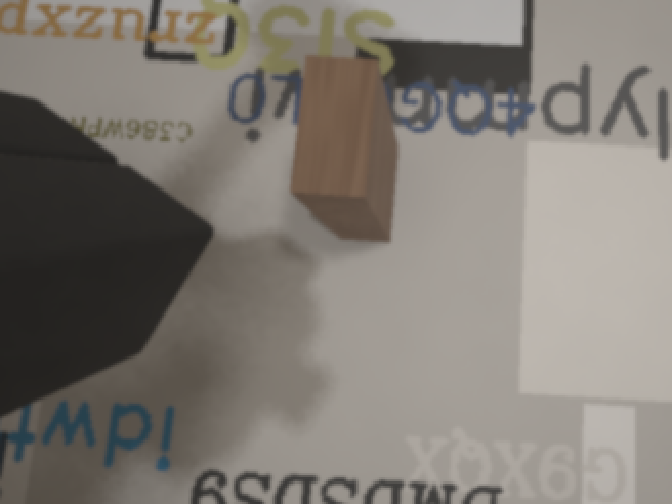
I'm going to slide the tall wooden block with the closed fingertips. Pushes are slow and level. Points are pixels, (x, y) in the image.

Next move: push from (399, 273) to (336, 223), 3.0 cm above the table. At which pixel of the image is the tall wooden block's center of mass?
(355, 165)

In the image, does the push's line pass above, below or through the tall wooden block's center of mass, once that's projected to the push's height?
Below it

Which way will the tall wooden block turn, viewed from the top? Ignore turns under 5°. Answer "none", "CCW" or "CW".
CW
